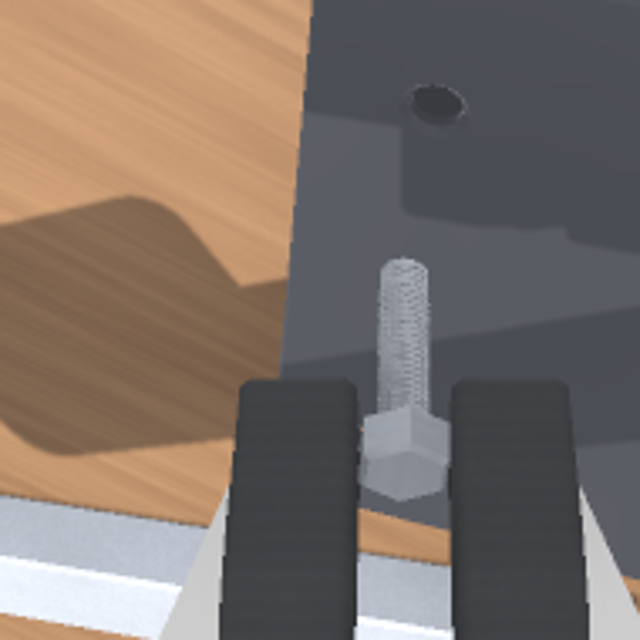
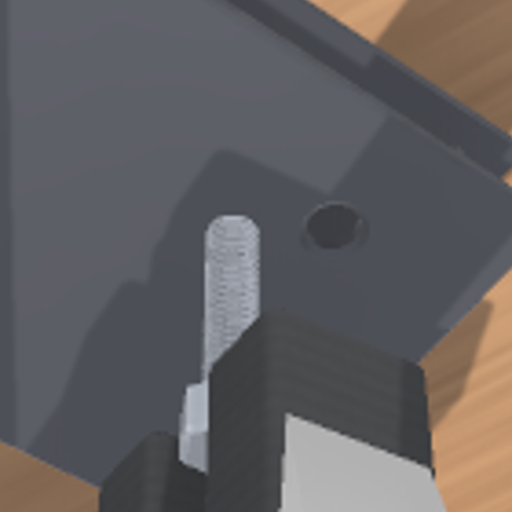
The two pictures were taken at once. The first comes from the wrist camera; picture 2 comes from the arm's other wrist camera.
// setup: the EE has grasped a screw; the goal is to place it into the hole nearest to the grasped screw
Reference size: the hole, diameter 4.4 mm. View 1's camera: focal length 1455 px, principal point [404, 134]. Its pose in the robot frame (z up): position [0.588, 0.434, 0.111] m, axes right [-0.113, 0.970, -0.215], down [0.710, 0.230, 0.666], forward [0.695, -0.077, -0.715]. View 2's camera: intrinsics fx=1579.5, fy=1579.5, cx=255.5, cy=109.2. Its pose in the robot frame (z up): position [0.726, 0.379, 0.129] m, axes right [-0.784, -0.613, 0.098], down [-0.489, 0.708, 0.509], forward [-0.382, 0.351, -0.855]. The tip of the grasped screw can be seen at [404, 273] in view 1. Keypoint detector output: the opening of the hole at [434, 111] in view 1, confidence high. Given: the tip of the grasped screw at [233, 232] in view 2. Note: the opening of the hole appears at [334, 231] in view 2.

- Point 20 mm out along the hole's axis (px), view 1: [378, 296]
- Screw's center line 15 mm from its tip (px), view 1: [404, 423]
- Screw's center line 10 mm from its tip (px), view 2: [231, 337]
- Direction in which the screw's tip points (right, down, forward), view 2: [0.00, -0.67, 0.74]
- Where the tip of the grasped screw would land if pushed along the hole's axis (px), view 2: [224, 172]
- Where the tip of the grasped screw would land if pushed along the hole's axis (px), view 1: [424, 203]

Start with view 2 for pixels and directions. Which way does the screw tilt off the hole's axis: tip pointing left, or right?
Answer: Right

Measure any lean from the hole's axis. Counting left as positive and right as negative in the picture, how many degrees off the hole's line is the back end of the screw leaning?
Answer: 7°

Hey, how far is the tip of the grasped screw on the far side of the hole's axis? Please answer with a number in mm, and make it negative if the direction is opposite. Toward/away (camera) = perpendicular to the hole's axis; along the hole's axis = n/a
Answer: -7.7

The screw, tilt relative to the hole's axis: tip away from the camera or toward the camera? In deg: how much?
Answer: Toward, 10°
